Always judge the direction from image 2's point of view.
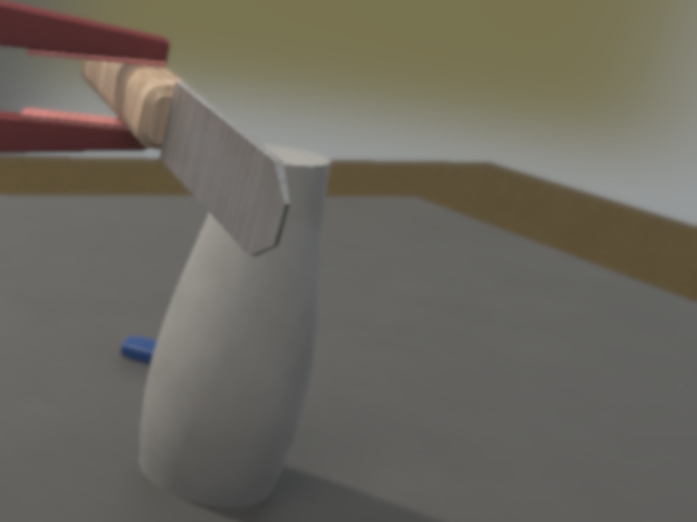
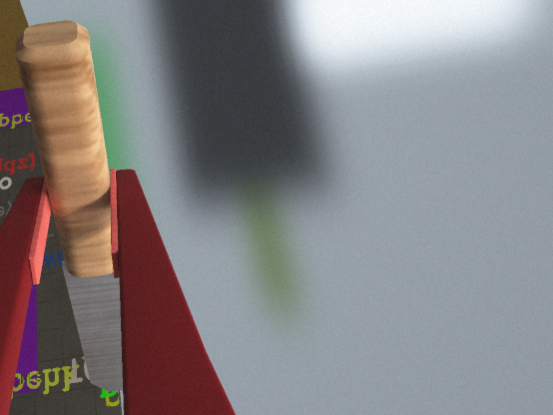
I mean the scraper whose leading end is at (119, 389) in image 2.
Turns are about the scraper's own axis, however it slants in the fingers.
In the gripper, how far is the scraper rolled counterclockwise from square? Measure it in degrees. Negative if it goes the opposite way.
2
